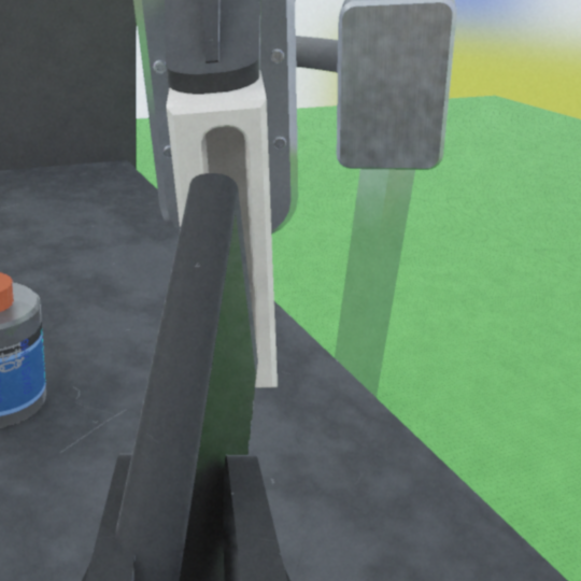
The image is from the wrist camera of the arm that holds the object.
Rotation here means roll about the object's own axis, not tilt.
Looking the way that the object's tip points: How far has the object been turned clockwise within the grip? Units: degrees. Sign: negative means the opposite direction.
-8
